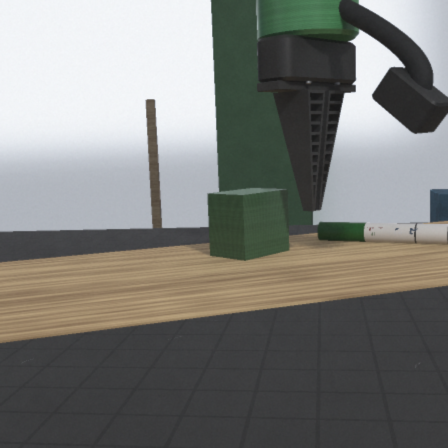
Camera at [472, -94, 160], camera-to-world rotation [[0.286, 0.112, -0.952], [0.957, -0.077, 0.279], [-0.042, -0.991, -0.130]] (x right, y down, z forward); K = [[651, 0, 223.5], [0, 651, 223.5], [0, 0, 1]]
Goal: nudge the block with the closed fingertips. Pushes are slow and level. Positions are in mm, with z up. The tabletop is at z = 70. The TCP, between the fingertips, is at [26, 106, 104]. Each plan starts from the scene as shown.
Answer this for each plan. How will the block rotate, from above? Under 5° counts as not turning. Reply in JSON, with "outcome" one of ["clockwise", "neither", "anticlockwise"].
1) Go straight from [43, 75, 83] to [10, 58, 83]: {"outcome": "clockwise"}
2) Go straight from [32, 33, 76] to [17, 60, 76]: {"outcome": "anticlockwise"}
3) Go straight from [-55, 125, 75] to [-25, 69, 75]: {"outcome": "anticlockwise"}
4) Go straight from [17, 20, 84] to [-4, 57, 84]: {"outcome": "neither"}
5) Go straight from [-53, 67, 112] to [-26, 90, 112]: {"outcome": "clockwise"}
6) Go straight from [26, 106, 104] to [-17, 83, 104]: {"outcome": "anticlockwise"}
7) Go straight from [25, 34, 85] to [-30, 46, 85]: {"outcome": "clockwise"}
